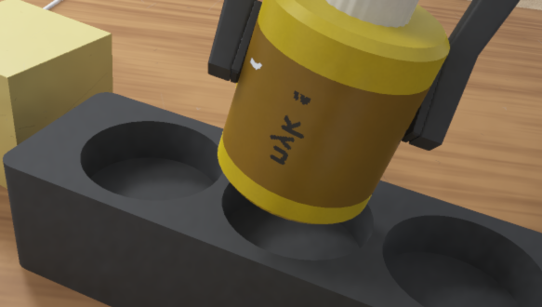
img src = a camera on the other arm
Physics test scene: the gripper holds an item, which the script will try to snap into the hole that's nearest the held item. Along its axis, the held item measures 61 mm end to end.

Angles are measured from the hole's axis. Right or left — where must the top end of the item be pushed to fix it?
It must be pushed to the left.
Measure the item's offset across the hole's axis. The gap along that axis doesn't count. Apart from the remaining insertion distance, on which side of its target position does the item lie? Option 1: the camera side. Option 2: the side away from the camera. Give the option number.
1
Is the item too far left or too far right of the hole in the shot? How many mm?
Left, 4 mm
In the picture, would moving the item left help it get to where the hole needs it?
No
